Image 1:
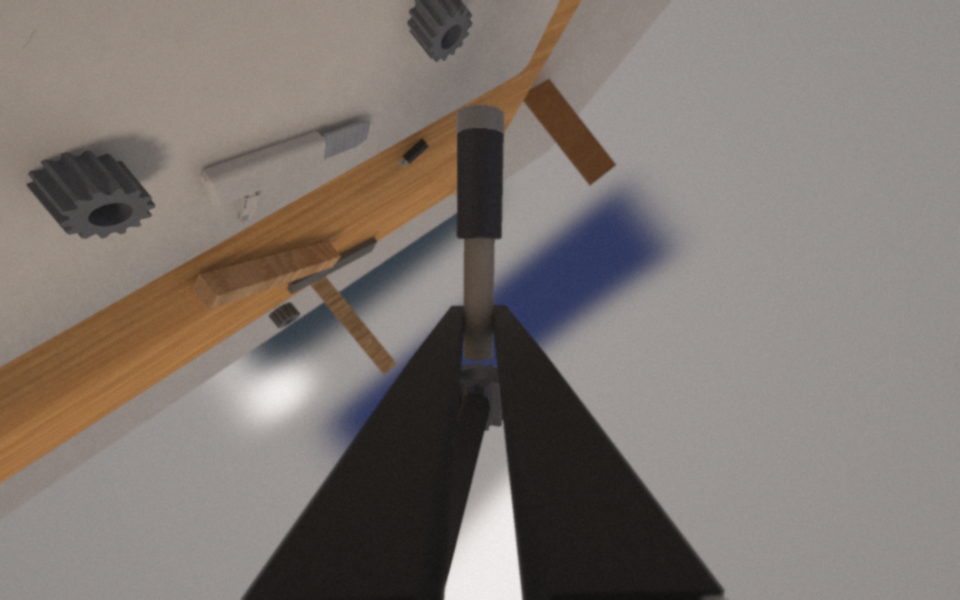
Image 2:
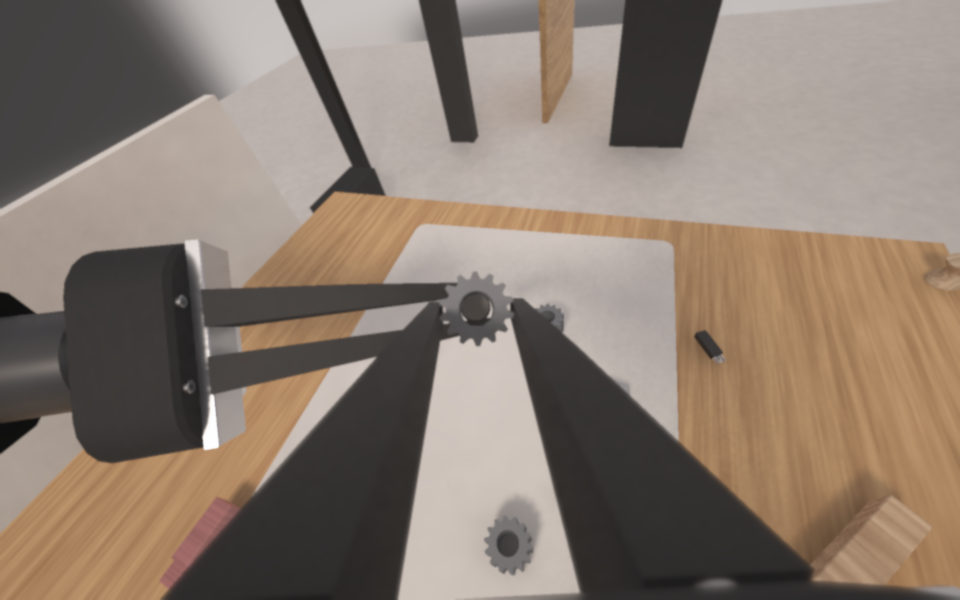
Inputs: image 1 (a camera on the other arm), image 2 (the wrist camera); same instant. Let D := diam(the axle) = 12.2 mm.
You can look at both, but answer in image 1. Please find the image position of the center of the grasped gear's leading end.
[474, 373]

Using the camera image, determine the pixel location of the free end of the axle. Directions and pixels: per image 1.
[478, 356]

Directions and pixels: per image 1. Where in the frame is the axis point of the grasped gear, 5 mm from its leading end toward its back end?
[474, 385]

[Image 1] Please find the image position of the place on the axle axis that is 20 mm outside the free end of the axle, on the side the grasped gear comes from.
[477, 402]

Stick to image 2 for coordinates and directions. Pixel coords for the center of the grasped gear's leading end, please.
[476, 310]

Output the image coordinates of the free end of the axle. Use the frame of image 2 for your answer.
[475, 306]

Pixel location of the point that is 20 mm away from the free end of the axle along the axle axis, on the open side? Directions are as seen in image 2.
[475, 306]

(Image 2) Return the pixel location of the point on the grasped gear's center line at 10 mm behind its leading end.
[476, 309]

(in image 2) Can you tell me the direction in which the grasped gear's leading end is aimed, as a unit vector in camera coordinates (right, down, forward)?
[-0.01, 0.06, 1.00]

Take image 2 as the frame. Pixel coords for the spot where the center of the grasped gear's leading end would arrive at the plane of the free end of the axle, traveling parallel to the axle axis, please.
[476, 310]

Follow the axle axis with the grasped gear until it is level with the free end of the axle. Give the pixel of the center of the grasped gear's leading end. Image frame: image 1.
[474, 356]

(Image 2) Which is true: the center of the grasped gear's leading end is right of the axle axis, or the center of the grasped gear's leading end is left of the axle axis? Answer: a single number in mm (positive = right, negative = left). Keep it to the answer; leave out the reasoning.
+0.5

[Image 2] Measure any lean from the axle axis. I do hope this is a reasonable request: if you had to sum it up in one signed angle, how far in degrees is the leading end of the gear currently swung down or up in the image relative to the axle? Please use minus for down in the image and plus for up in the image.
-1.9°

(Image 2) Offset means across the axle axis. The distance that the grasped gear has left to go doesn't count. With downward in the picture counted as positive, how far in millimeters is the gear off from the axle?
+1.5 mm

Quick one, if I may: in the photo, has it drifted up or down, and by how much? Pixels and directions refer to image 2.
Down, 1.5 mm
